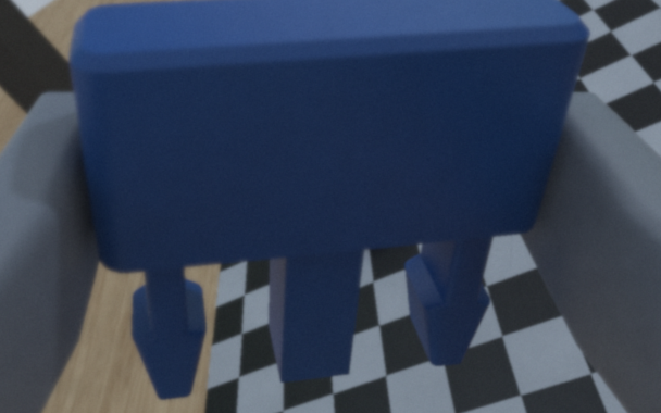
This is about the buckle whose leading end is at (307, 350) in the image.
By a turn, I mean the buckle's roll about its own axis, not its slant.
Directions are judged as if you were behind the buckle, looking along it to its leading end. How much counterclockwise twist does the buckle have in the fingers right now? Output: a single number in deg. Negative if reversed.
7.8
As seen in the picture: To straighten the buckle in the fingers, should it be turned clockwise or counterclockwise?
Clockwise
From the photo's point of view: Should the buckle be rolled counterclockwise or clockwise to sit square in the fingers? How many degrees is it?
Clockwise, 7.8 deg
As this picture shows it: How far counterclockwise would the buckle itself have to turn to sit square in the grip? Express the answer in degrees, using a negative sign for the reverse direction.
-7.8
